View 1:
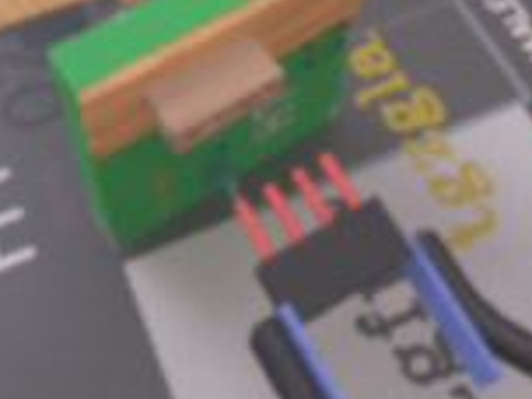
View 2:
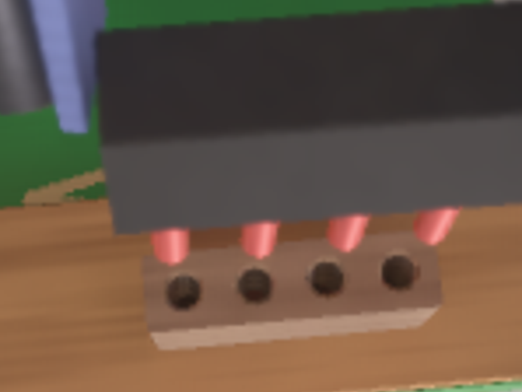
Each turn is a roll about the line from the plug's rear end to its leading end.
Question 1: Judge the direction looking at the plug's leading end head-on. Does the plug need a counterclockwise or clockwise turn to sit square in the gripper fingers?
counterclockwise
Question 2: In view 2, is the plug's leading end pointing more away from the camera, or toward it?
away
